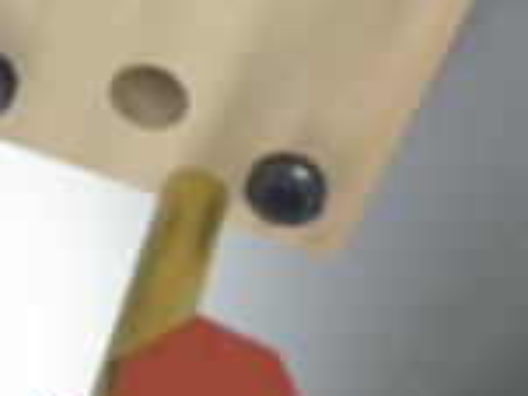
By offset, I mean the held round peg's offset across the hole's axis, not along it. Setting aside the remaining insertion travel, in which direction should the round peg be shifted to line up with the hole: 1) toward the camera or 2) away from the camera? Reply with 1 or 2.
1
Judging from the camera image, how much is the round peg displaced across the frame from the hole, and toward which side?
5 mm toward the right
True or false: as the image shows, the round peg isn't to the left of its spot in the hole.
True
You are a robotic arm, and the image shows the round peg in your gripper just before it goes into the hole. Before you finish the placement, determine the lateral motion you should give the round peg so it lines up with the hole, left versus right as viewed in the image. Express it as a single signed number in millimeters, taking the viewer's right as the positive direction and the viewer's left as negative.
-5 mm
